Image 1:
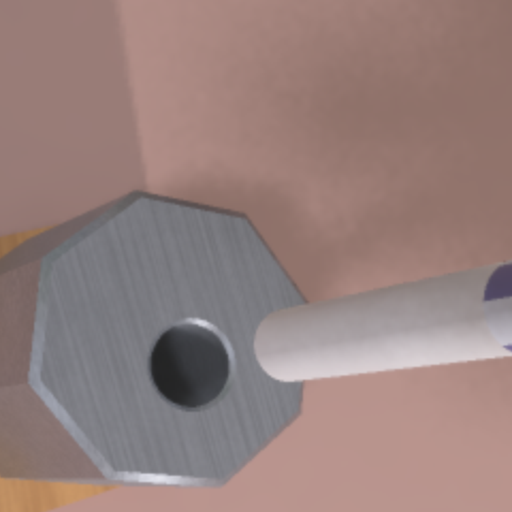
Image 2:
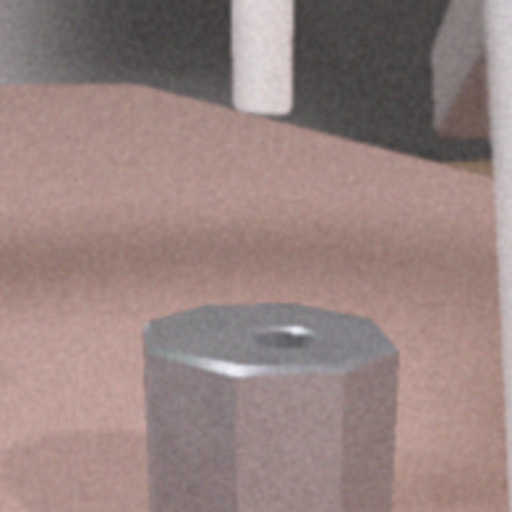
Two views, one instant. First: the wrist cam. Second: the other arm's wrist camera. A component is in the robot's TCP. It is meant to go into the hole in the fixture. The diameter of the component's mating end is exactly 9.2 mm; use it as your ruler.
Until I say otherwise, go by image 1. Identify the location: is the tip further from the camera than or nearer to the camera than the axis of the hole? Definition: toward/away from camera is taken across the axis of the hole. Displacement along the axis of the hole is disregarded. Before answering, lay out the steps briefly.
Image 1: tip at (284, 345), hole at (192, 365)
Image 2: tip at (262, 110), hole at (284, 337)
Let g be the gap along the axis, d the offset away from image 1's camera, and s the offset downward in image 1
s ≈ -0.6 mm
In image 1 it looks 11.5 mm out along the axis: 0.4 g + 0.92 d = 11.5
In image 2 it looks 35.6 mm out along the axis: 0.97 g + 0.11 d - 0.24 s = 35.6
Solving: g = 37.0 mm, d = -3.6 mm
Answer: nearer
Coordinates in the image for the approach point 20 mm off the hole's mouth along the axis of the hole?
(251, 355)
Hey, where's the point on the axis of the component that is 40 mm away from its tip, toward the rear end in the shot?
(465, 315)
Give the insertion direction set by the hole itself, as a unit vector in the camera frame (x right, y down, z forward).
[-0.60, 0.06, 0.80]
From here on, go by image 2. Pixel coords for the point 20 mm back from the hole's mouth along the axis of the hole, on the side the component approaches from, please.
(284, 219)
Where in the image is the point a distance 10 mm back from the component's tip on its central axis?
(262, 42)
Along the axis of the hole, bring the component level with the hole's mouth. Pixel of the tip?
(262, 338)
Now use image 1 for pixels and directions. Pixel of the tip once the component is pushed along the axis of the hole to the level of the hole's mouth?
(167, 364)
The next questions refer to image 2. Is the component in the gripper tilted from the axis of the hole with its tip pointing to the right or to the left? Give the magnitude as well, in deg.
0 deg
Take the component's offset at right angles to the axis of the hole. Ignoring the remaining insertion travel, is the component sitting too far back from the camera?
No.
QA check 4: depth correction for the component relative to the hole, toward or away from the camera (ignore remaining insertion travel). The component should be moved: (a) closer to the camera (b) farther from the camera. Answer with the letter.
b
